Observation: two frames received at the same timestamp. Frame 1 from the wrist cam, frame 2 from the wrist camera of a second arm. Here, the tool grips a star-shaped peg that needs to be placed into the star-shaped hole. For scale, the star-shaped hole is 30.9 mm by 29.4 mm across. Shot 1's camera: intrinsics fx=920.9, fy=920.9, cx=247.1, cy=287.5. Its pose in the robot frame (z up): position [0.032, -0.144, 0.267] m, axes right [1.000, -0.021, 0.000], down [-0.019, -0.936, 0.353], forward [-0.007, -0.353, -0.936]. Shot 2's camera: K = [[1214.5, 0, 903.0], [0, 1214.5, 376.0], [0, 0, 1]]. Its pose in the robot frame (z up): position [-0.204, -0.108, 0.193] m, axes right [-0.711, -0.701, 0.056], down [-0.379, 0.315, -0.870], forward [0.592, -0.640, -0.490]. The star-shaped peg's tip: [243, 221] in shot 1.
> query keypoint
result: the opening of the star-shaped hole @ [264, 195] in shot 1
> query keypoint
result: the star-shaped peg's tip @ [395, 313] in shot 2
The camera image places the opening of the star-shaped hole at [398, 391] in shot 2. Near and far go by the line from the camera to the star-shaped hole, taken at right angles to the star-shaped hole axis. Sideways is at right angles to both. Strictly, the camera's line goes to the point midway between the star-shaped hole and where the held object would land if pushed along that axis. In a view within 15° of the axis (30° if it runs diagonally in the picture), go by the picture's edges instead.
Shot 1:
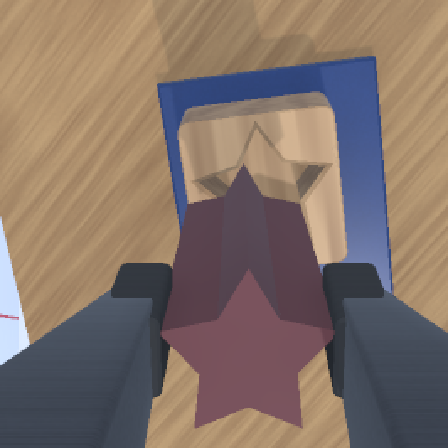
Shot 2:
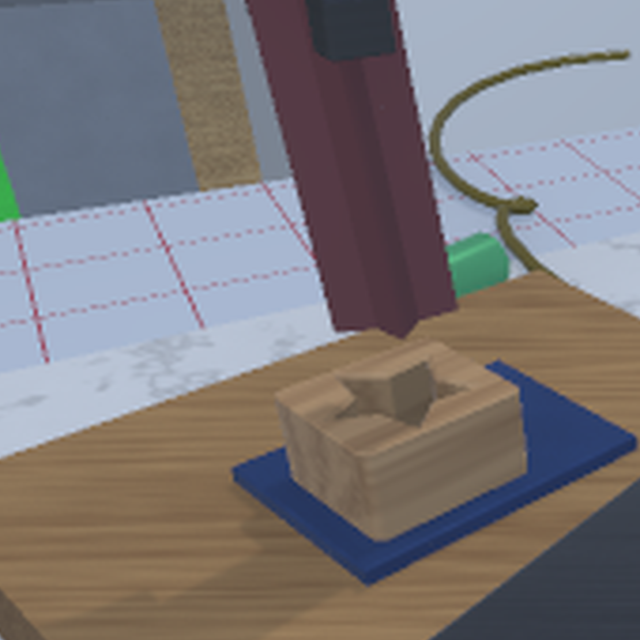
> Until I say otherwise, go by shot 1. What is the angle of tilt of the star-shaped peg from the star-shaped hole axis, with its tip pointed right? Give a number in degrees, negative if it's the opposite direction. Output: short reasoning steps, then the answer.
Tip at [243, 221]
50 mm back along its center line: [246, 290]
If it were straight, that would be at [242, 305]
The difference has a component of 3.6 px right
At about 5.91 px/mm, that's 3.6 / 5.91 = 0.6 mm
Its tail end leans asin(0.6 / 50) = 1° that way, so its tip points left
=> -1
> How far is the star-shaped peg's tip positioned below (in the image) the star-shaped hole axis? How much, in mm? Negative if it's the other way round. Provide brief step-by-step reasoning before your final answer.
Tip at [243, 221], star-shaped hole at [264, 195]
Gap along the axis ≈ 21.2 mm
Pushed straight in, it lands at [244, 196]
Its miss has a component of 1.5 px down in the image
Scale that way ≈ 4.01 px/mm
Offset = 1.5 / 4.01 = 0.4 mm
=> 0.4
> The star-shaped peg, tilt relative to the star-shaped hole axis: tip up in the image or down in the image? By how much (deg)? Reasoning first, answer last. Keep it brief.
Tip at [243, 221]
50 mm back along its center line: [246, 290]
If it were straight, that would be at [242, 305]
The difference has a component of 14.9 px up in the image
At about 5.51 px/mm, that's 14.9 / 5.51 = 2.7 mm
Its tail end leans asin(2.7 / 50) = 3° that way, so its tip points down in the image
=> Down, 3 degrees
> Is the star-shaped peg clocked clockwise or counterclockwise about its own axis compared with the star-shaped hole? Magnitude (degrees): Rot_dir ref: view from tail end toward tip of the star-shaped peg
Clockwise, 7 degrees
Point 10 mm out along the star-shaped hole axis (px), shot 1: [265, 206]
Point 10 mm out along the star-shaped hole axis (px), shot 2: [391, 351]
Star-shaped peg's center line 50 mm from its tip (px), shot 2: [341, 82]
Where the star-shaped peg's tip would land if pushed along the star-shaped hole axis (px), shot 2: [409, 399]
